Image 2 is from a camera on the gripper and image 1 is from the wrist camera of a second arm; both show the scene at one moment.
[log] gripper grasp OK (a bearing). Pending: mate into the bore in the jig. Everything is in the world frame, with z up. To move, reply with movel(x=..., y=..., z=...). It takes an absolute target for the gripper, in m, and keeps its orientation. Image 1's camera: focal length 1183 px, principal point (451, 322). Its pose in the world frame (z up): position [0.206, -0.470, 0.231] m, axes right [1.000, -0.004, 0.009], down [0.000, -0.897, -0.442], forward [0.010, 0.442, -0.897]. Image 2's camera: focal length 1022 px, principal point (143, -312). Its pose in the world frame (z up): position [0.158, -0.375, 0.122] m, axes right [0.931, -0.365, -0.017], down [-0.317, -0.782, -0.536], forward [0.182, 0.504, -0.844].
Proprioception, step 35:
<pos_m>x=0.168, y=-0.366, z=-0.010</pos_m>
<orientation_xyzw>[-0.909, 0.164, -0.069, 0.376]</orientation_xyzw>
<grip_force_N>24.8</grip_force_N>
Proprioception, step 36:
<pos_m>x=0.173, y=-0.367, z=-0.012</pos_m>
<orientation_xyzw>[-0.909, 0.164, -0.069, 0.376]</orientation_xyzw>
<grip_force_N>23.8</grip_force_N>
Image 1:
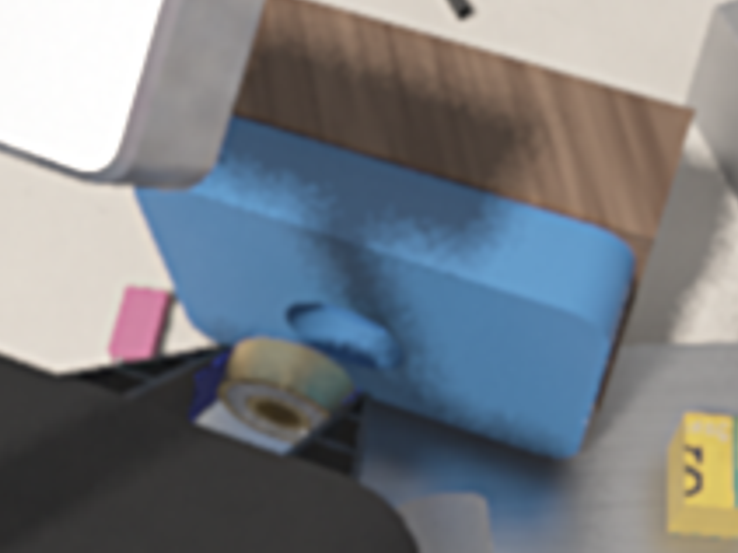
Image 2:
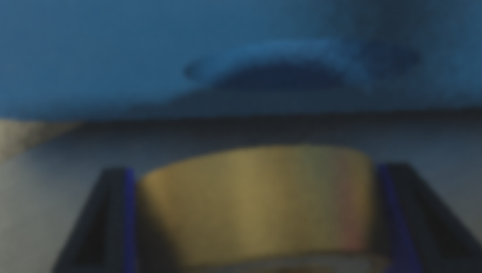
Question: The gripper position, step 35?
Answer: x=0.168, y=-0.366, z=-0.010
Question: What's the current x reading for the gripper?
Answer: 0.173 m
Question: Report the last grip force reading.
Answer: 23.8 N
